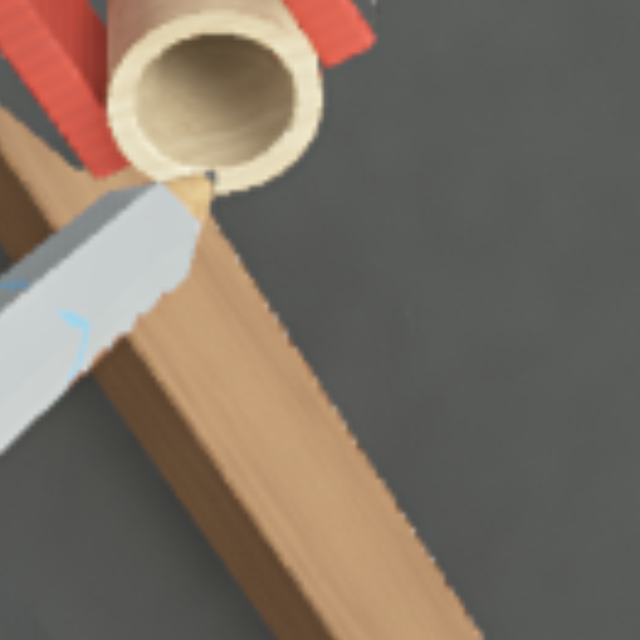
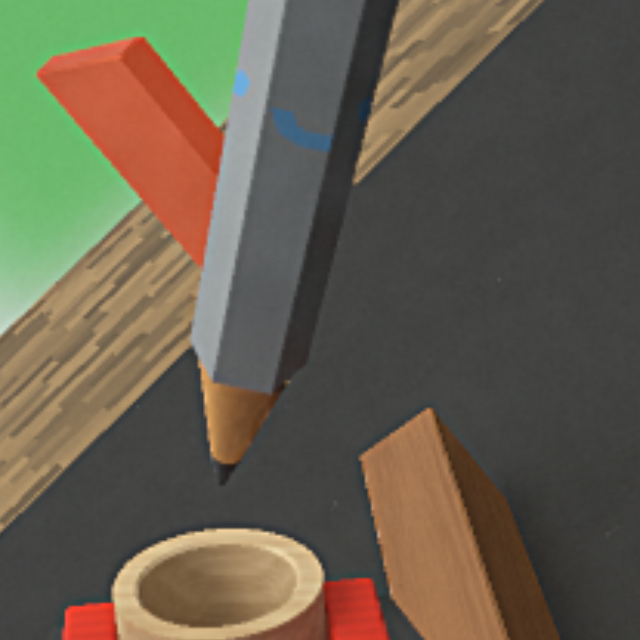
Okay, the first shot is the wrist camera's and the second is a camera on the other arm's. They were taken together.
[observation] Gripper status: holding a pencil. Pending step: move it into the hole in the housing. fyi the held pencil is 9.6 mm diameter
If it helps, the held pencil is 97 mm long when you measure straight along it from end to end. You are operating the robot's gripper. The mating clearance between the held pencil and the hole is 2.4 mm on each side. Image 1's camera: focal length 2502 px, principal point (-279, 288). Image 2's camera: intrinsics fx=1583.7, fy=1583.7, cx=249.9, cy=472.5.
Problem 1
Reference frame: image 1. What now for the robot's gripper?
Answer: Swing the pencil's tail end 20 deg right and 16 deg farther from the camera, pivoting on its leading end. Then slide it straight in.

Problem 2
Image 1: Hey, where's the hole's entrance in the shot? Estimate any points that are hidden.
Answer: (214, 104)

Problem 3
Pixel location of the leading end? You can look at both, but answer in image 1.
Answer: (213, 176)

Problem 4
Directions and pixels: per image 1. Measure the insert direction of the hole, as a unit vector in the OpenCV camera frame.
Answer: [0.12, -0.57, 0.81]

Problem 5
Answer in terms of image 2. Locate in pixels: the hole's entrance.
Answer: (217, 581)

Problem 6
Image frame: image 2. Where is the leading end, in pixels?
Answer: (220, 481)

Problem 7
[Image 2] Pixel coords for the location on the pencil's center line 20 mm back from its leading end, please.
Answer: (255, 321)

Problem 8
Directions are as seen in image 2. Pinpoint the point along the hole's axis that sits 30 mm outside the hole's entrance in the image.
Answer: (185, 270)

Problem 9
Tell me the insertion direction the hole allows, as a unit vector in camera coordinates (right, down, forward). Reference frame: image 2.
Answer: [0.08, 0.88, 0.46]

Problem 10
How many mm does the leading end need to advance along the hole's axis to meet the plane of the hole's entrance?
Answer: 9.5 mm

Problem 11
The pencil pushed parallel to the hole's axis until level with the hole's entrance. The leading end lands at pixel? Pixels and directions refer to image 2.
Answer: (229, 573)

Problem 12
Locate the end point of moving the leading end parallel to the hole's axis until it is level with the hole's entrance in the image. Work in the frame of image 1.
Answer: (209, 120)

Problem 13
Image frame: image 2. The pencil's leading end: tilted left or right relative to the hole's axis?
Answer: left

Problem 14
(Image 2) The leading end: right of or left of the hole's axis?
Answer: right

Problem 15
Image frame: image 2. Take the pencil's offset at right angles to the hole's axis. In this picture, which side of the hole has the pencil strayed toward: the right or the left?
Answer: It has strayed toward the right.

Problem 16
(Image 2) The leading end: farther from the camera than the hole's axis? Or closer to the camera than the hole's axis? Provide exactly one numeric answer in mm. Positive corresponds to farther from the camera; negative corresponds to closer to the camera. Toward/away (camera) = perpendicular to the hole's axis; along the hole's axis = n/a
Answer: 1.2

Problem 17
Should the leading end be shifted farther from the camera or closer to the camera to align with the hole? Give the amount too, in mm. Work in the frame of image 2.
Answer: 1.2 mm closer
